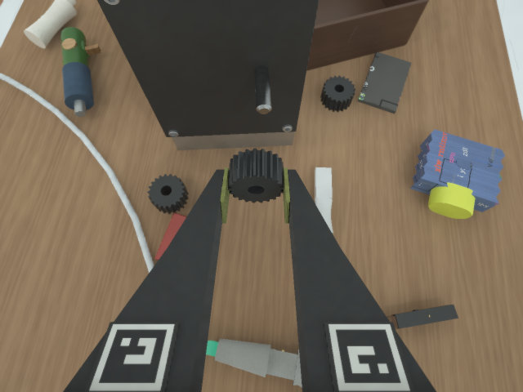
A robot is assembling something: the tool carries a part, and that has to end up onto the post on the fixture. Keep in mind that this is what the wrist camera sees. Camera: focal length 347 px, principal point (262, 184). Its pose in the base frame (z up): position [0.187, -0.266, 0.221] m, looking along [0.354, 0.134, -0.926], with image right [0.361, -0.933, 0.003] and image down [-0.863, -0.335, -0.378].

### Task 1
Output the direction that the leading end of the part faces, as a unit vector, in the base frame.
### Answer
[0.92, 0.36, -0.14]

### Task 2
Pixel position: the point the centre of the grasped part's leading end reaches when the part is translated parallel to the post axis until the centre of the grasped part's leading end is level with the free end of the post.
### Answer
(254, 125)

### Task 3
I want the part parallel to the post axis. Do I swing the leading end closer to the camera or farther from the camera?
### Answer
closer

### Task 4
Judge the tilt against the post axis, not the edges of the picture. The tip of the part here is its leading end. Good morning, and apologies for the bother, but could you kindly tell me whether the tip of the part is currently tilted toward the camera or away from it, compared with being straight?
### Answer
Away

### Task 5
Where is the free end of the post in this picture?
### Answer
(264, 111)

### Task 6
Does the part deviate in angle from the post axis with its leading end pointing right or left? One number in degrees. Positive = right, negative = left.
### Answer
+2.9

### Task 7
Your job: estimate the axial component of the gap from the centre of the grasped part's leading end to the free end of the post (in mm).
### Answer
18.6

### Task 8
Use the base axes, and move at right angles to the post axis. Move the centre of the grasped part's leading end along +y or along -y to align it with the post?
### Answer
-y

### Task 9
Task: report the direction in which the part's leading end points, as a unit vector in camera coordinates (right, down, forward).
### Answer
[0.00, -0.86, 0.51]

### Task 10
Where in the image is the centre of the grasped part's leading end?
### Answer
(256, 164)

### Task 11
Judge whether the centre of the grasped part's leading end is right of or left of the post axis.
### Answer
left

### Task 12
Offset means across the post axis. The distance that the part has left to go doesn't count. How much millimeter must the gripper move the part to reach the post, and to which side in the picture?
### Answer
4.5 mm to the right

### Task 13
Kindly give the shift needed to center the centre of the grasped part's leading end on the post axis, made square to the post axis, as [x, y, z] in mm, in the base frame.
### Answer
[1.7, -3.8, 10.8]

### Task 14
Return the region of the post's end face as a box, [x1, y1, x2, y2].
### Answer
[259, 108, 269, 114]

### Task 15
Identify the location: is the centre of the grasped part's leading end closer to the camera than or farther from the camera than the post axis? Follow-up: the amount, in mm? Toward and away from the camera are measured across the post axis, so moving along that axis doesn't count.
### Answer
10.7 mm farther

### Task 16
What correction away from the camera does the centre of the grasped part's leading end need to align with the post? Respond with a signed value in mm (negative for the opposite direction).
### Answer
-10.7

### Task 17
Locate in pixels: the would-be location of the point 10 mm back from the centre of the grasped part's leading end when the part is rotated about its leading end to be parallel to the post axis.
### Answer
(257, 186)

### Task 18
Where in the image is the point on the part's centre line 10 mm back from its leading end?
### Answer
(256, 184)
